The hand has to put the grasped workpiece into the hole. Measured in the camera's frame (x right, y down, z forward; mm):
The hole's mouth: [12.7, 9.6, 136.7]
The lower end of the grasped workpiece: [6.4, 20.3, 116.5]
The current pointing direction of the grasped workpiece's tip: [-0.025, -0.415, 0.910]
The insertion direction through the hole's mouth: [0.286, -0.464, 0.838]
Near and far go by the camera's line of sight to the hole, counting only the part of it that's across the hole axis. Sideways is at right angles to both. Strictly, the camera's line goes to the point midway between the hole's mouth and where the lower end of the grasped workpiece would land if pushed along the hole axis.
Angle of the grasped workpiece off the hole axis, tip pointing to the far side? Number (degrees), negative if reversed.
9
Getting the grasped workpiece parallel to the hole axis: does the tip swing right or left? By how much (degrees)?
16° right
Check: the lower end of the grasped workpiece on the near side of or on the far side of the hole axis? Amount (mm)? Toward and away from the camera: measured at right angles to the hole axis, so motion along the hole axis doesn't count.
1 mm to the near side
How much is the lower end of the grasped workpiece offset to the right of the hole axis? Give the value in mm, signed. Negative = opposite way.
0
